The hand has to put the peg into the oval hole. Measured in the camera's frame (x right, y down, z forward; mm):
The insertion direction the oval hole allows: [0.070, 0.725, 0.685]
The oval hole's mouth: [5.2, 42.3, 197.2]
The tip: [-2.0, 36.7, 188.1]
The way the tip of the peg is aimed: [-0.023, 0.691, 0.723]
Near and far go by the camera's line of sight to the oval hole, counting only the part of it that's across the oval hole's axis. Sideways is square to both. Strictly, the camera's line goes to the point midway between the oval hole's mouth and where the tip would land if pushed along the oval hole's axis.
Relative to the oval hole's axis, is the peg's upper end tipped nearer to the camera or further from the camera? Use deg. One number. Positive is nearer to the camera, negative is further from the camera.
3

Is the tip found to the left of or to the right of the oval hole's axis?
left

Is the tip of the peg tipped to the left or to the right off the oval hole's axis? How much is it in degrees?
left, 5°

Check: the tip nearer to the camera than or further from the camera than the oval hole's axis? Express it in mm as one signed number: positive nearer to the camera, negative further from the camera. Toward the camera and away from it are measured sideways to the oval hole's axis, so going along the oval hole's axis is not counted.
2
